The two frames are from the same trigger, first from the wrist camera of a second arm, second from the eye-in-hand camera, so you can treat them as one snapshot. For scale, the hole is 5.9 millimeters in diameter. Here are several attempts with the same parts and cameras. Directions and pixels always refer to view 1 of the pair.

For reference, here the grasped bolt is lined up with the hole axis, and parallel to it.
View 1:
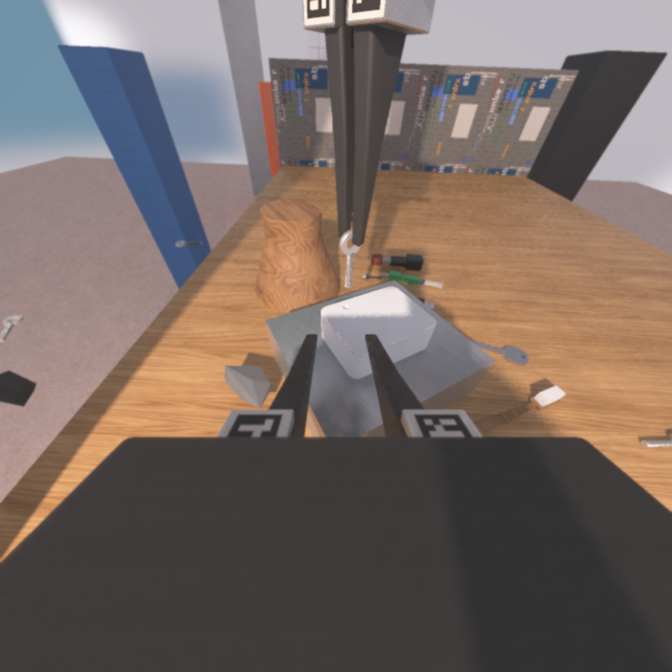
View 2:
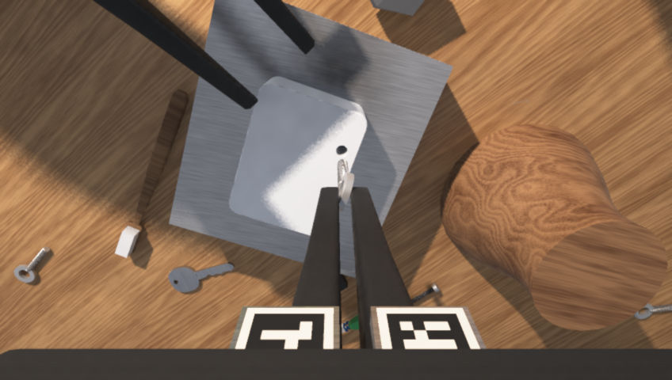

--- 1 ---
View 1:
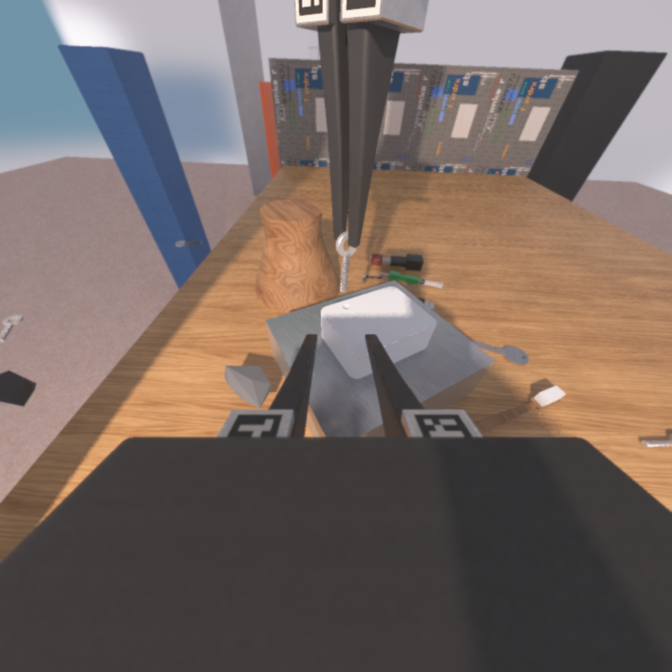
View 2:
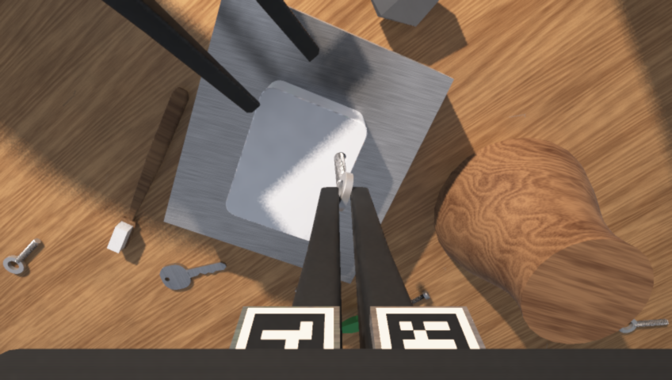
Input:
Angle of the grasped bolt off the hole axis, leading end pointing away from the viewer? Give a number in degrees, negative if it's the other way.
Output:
-6
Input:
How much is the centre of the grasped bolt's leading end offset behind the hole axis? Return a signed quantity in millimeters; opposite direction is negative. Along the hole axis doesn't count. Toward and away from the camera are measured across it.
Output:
-6.3
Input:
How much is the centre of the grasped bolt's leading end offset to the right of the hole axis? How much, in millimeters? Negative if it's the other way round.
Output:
-3.3
